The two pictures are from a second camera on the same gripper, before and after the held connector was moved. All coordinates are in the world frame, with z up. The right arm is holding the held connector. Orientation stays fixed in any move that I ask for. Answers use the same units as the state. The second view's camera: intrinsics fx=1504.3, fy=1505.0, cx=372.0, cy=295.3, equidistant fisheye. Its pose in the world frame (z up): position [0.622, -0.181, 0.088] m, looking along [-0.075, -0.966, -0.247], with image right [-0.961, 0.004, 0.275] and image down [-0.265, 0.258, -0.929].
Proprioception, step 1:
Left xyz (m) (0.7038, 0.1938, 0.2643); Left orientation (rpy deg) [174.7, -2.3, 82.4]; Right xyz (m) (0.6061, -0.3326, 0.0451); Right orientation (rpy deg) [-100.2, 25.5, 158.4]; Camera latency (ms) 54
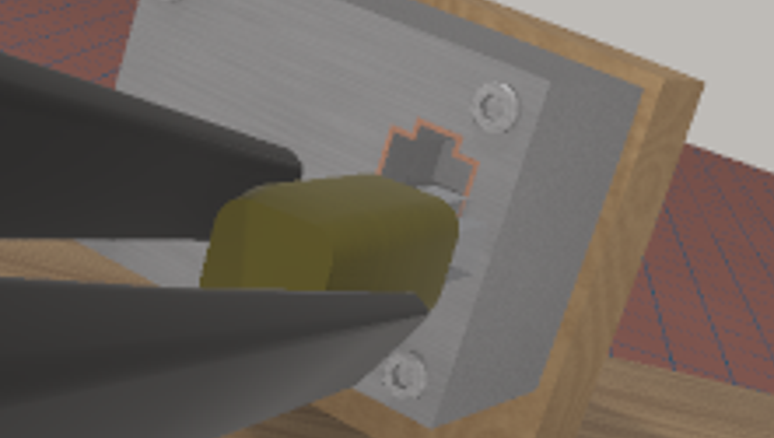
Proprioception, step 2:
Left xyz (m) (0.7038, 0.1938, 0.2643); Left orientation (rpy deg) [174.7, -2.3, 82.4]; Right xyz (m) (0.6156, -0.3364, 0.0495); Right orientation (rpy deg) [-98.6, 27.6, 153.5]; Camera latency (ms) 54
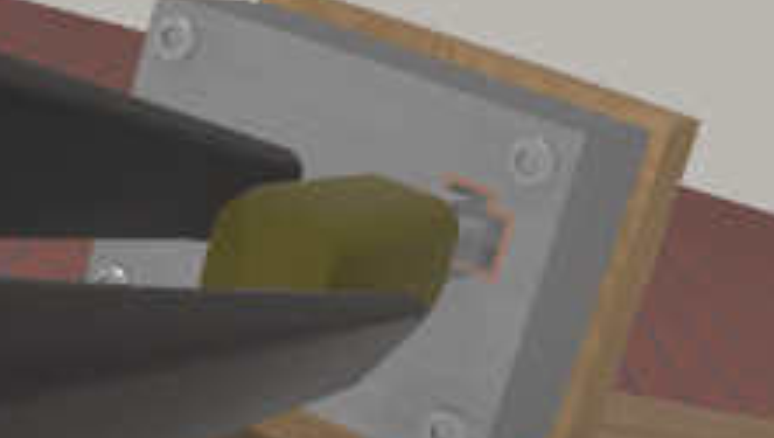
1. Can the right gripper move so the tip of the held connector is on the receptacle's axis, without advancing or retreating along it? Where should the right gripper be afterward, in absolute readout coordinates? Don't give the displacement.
(0.6158, -0.3365, 0.0493)
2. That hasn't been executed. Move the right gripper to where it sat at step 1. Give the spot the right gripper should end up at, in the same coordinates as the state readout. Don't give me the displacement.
(0.6061, -0.3326, 0.0451)
